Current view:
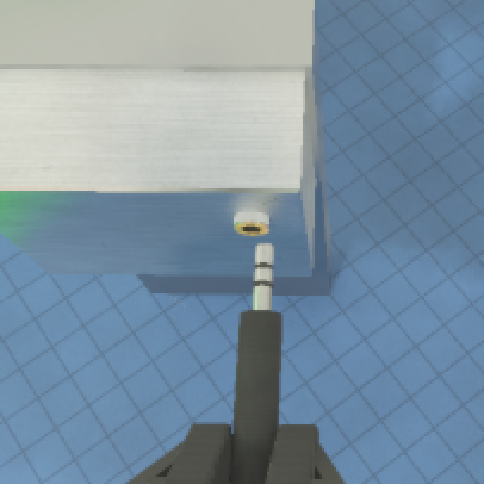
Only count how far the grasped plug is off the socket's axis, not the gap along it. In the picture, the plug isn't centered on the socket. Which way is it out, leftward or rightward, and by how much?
Rightward, 3 mm

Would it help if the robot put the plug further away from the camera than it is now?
No

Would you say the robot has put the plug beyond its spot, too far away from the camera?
Yes

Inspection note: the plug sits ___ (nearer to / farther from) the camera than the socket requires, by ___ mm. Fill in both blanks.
Farther from, 3 mm
